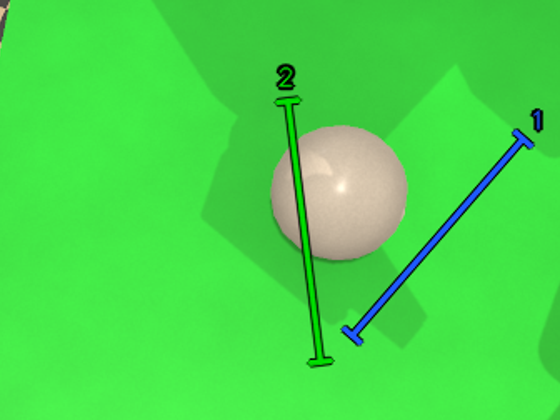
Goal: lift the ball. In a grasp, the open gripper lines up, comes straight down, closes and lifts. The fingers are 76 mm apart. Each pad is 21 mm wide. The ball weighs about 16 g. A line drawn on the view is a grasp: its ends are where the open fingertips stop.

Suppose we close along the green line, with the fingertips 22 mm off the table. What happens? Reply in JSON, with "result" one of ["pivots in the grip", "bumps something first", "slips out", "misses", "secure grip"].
{"result": "secure grip"}
